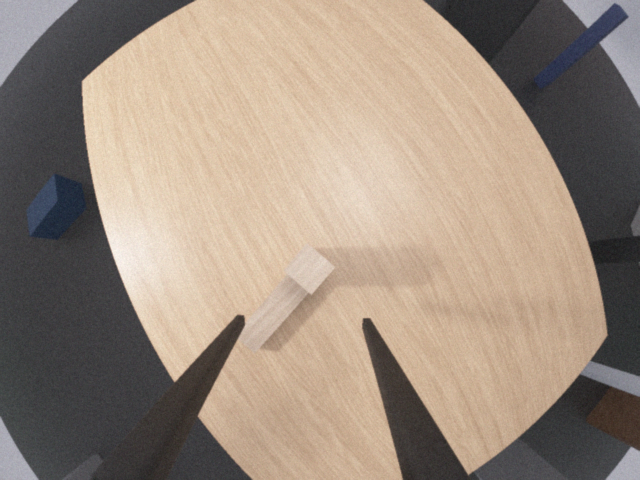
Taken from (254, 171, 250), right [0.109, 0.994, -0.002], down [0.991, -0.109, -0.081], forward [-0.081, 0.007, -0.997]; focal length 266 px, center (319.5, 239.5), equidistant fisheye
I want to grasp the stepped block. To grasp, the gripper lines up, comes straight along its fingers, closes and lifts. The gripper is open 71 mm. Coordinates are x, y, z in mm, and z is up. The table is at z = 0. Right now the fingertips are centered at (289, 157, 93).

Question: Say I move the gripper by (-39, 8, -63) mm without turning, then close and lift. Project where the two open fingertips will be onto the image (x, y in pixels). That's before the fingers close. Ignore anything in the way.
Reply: (270, 257) and (355, 258)

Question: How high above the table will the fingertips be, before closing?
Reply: 30 mm

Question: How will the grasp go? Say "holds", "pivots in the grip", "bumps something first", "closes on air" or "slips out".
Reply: holds
